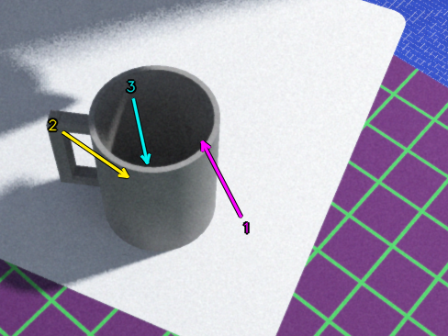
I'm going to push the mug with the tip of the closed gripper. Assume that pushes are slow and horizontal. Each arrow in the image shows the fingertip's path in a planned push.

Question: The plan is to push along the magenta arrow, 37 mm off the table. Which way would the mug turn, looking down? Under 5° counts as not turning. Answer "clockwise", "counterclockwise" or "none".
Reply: counterclockwise
